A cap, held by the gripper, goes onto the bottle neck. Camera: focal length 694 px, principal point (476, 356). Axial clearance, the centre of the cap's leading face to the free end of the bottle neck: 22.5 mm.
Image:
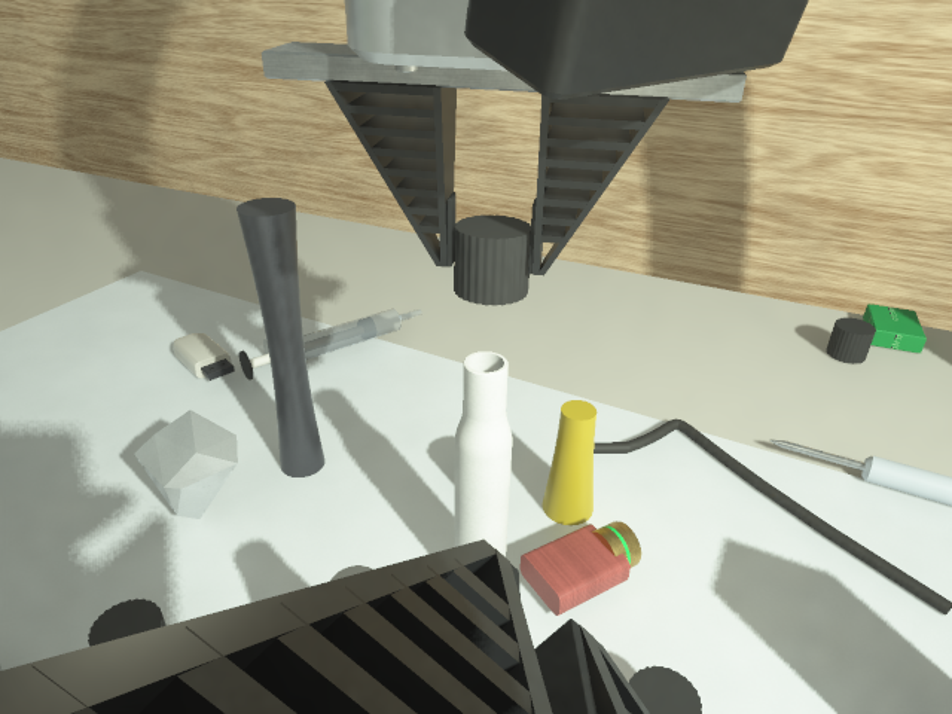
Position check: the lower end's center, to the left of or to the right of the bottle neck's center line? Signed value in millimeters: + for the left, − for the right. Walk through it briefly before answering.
Lower end at (491, 290), bottle neck at (485, 362)
Gap along the axis ≈ 22.5 mm
Pushed straight on, it lands at (488, 360)
Its miss has a component of 2.8 px to the right
Scale that way ≈ 3.45 px/mm
Offset = 2.8 / 3.45 = 0.8 mm
So: -0.8
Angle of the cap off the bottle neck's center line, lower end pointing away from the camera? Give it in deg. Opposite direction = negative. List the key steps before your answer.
If it were straight, the cap would be seen about 64° from end-on
It's seen about 67° from end-on
Its top leans 67 - 64 = 3° further from the camera, so its lower end points nearer to the camera
So: -3
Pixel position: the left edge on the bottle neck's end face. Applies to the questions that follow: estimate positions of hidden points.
(463, 361)
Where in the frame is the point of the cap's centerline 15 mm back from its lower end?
(493, 237)
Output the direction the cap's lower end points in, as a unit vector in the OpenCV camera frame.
[-0.02, 0.88, 0.48]
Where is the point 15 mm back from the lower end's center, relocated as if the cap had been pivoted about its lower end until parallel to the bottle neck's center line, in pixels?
(492, 238)
